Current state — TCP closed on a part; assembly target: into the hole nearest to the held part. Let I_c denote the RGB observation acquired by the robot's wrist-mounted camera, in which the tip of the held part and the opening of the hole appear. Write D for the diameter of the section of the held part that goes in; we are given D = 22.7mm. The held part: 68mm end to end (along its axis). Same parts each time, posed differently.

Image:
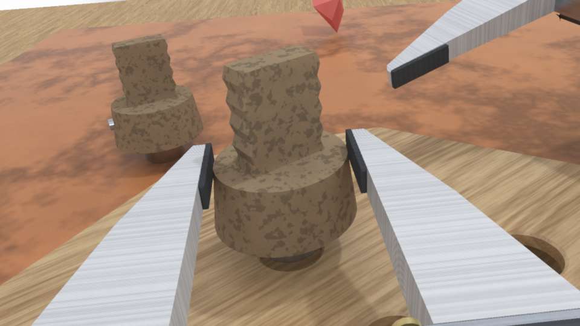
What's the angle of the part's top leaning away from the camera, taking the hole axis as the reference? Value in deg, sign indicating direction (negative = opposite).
0
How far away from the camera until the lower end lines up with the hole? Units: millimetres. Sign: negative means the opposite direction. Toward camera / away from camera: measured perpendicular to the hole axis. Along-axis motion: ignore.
0.0
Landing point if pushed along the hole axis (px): [289, 247]
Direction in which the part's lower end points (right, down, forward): [0.08, 0.86, 0.50]

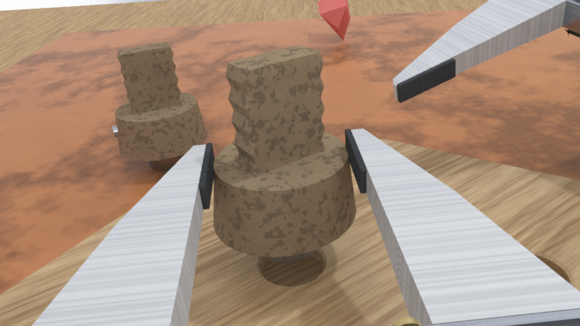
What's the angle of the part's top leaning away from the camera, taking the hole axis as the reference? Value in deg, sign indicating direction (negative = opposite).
1
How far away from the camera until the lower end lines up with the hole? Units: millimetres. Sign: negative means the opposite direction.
-3.1
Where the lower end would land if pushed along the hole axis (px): [288, 256]
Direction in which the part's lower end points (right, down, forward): [0.05, 0.87, 0.48]

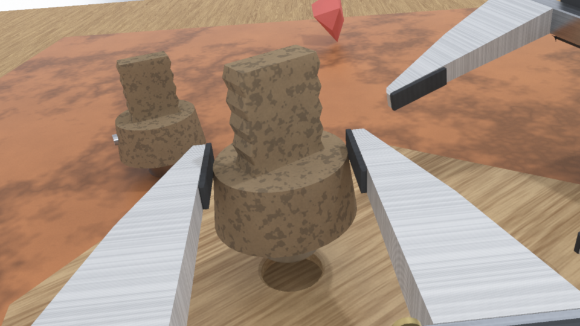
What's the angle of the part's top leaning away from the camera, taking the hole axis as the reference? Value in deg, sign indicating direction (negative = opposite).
0
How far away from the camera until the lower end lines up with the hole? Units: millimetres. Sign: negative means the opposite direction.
0.0
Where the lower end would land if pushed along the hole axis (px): [291, 267]
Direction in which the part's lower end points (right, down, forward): [0.08, 0.86, 0.50]

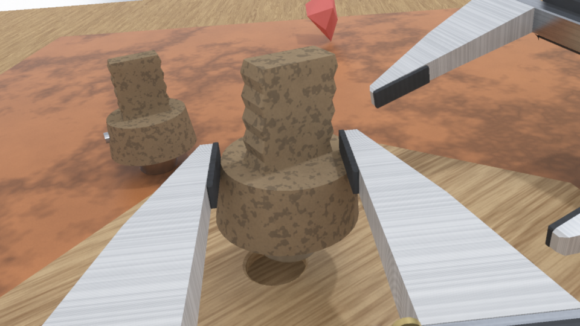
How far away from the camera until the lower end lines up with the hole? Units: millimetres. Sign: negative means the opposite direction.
3.9
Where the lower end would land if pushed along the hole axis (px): [290, 267]
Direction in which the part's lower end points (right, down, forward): [-0.01, 0.87, 0.50]

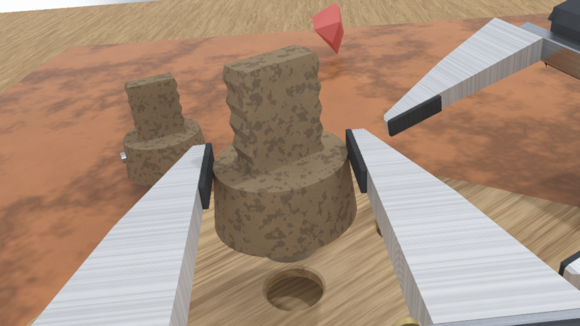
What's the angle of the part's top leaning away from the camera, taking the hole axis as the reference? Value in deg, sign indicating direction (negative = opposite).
0
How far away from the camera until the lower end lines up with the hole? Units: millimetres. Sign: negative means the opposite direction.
3.6
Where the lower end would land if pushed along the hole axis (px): [294, 293]
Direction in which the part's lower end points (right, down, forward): [0.08, 0.86, 0.50]

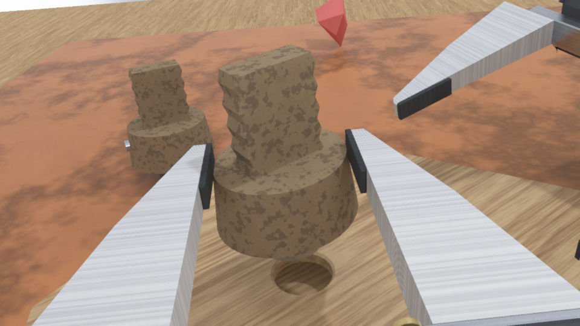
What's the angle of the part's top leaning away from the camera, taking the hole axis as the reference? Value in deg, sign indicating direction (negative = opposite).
-1
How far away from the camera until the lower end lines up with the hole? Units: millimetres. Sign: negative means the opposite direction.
3.2
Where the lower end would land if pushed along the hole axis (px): [295, 277]
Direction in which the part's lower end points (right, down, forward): [0.11, 0.85, 0.52]

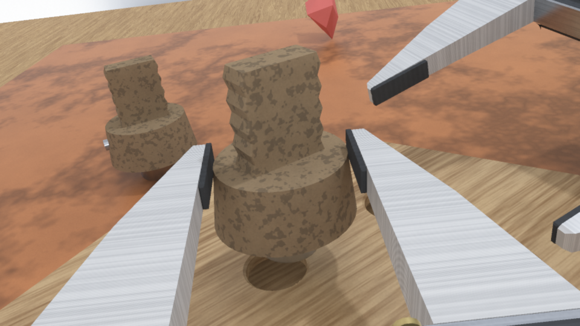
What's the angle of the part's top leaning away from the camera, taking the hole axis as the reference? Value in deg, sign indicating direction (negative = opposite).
0
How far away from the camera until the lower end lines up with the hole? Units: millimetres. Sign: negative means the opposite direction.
0.8
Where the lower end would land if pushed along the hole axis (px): [292, 264]
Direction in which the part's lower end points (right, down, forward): [0.08, 0.87, 0.50]

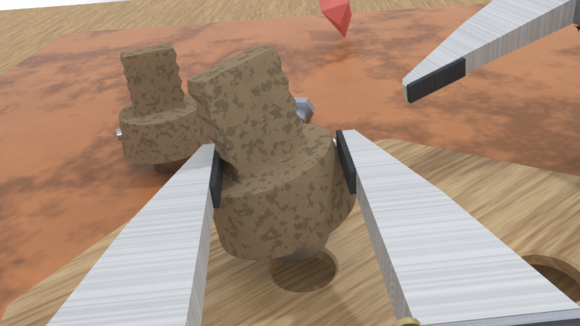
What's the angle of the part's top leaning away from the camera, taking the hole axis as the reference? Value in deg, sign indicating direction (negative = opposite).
2
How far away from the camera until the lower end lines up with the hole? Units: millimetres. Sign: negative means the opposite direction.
-5.4
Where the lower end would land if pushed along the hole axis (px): [300, 256]
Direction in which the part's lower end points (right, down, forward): [0.30, 0.84, 0.46]
